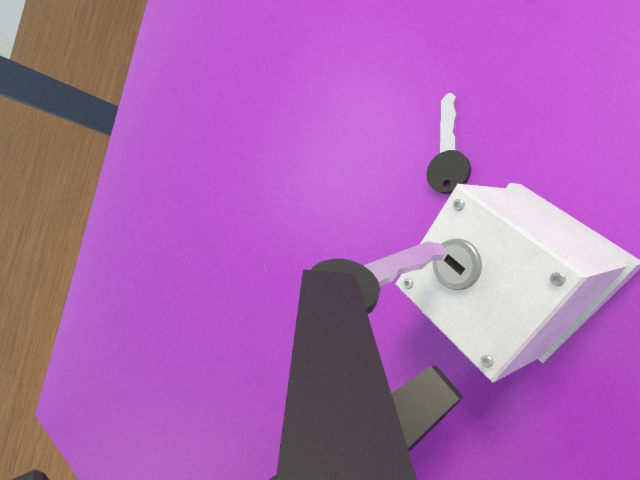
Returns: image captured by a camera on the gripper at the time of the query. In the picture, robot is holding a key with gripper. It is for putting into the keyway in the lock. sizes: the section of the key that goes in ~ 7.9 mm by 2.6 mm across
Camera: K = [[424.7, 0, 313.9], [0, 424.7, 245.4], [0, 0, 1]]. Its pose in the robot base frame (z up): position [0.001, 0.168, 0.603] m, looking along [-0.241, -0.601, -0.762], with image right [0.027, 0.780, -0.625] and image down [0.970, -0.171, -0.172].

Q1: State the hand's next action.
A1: Tilt the key's rear end 12.0° toward the top of the picture and 12.7° to the near side, pivoting on its leading end. Move the key 6.0 mm toward the bottom of the picture and 1.2 mm to the far side. Then guide it straight in.
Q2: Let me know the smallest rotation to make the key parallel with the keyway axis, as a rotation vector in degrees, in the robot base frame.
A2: [-13, -11, 0]
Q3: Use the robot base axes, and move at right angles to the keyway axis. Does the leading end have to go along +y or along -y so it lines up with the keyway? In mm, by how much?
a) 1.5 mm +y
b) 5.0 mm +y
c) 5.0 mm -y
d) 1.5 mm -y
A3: d
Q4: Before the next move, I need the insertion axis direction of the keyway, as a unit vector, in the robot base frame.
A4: [-0.18, 0.20, -0.96]
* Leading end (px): (441, 248)
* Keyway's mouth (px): (454, 264)
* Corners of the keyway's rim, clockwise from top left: (447, 253), (465, 268), (460, 275), (443, 260)
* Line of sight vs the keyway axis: 31.1°
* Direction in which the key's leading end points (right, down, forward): [0.84, -0.27, 0.48]
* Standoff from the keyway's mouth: 9.0 mm
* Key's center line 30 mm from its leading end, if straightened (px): (384, 253)
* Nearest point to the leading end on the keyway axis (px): (440, 266)
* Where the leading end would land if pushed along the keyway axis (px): (455, 247)
